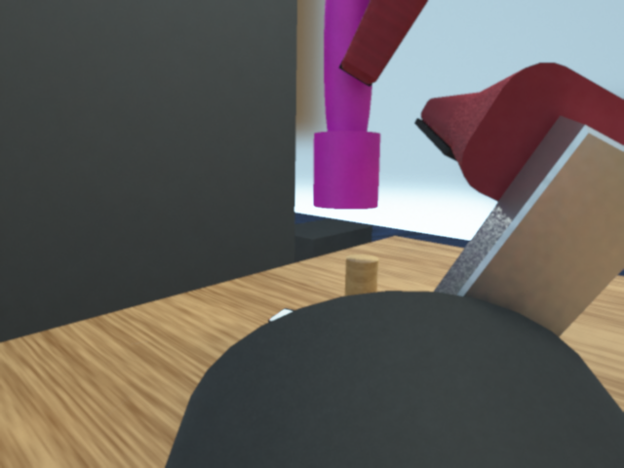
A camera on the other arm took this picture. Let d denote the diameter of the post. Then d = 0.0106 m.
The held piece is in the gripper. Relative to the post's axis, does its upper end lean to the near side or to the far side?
far side

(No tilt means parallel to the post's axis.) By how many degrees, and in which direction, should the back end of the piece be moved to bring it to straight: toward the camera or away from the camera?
3°, toward the camera

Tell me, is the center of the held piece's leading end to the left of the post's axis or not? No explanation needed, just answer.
yes

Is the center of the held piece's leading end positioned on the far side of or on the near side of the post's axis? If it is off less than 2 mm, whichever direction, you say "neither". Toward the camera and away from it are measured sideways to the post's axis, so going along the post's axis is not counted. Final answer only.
near side

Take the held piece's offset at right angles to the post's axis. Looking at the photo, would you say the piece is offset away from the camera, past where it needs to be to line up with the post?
No

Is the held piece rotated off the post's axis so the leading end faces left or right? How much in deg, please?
right, 1°

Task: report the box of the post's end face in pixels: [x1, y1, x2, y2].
[346, 254, 378, 262]

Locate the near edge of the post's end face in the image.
(362, 262)

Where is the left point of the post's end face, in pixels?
(345, 257)

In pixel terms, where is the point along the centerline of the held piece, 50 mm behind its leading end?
(349, 35)

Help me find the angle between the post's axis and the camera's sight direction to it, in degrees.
75°

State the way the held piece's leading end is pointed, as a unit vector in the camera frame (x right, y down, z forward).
[-0.01, 0.99, 0.15]

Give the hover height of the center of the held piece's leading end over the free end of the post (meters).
0.017 m

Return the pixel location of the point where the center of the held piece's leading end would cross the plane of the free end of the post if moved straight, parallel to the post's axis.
(343, 260)
